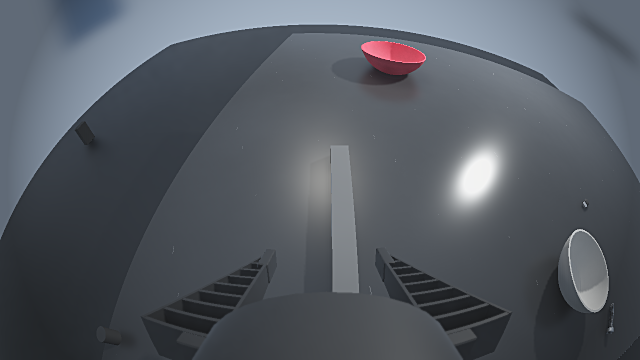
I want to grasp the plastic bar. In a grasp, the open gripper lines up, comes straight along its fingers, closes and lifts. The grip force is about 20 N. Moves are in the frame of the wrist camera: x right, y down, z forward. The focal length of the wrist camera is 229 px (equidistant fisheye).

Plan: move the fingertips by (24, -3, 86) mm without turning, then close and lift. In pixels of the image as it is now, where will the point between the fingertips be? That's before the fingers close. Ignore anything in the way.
(347, 227)

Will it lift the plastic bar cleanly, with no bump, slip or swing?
Yes.
